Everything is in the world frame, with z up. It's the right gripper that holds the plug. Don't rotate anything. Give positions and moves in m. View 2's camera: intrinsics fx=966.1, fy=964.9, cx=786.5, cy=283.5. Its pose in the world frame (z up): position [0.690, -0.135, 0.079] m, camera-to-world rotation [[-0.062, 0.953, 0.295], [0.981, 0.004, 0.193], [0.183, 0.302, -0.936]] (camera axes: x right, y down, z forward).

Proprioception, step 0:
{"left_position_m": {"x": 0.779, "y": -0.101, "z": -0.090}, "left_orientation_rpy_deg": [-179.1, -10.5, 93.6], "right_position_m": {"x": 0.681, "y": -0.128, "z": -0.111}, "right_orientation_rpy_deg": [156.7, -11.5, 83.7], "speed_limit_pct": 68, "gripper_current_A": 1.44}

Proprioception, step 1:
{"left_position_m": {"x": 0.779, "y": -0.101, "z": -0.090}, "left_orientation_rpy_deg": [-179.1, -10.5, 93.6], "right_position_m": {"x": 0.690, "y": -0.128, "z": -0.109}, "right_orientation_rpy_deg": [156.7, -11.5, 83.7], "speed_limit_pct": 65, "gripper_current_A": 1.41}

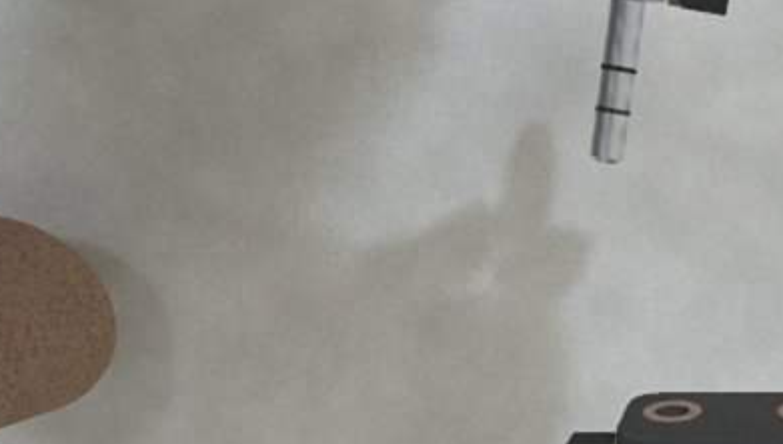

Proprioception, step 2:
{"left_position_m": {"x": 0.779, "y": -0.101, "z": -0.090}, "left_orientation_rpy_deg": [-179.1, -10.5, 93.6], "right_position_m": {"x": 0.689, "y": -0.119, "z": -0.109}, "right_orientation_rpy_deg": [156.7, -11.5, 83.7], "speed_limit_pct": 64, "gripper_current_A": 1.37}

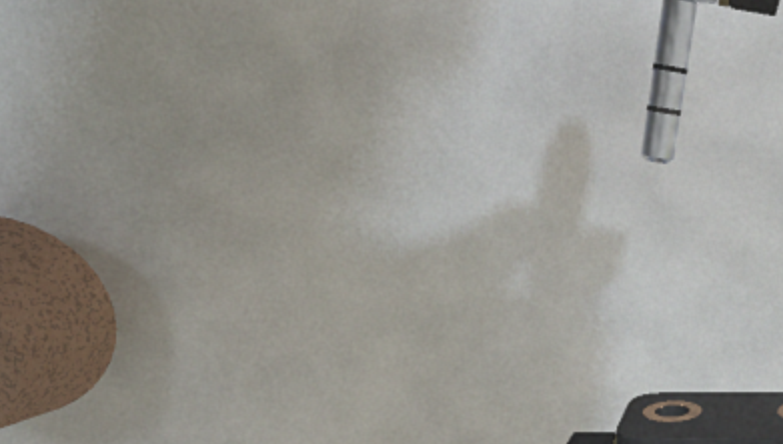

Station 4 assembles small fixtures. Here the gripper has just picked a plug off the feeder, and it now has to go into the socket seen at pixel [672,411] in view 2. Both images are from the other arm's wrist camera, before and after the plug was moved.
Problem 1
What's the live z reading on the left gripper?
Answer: -0.090 m

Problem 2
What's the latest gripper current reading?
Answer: 1.37 A

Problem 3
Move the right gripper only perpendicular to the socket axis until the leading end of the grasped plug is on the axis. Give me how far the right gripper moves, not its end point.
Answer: {"x": 0.000, "y": 0.001, "z": 0.004}

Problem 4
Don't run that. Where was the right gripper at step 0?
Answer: {"x": 0.681, "y": -0.128, "z": -0.111}
